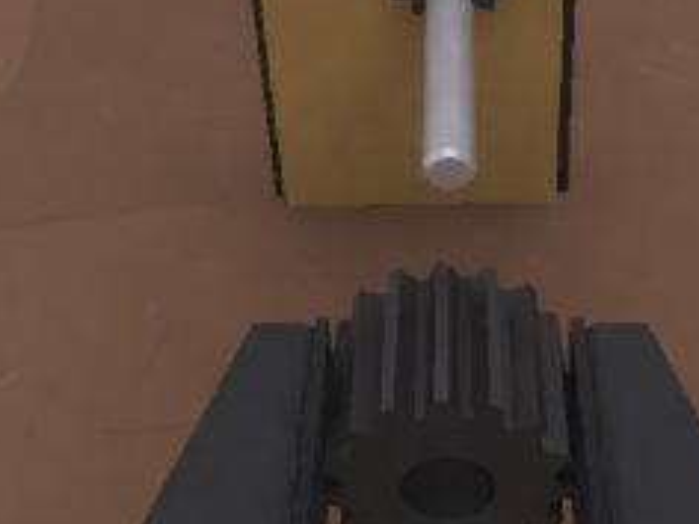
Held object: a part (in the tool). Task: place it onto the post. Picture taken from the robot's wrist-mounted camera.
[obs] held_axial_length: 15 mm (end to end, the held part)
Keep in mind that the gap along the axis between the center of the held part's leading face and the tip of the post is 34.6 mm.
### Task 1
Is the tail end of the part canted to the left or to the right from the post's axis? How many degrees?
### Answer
0 degrees
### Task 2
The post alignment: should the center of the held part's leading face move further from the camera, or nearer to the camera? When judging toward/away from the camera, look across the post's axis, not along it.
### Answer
Further
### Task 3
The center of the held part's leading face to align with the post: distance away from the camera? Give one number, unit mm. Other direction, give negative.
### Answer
8.1
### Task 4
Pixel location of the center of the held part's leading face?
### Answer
[448, 345]
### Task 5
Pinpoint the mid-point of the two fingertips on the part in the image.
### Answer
[450, 367]
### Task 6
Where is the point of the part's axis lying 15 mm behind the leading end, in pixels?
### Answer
[448, 484]
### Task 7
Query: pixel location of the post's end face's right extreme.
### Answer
[469, 173]
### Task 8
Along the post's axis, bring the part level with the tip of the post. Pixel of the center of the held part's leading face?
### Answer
[449, 119]
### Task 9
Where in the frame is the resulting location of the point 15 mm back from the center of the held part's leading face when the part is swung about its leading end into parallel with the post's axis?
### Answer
[448, 484]
